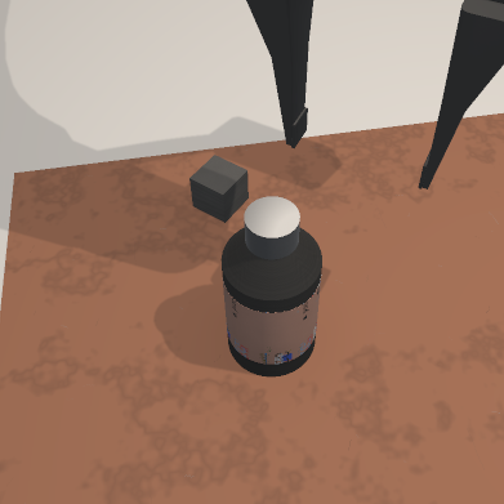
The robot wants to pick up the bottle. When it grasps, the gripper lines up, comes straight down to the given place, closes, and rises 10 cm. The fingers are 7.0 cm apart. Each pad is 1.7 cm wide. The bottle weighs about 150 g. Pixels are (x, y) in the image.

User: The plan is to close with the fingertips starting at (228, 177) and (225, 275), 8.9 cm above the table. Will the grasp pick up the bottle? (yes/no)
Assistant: no
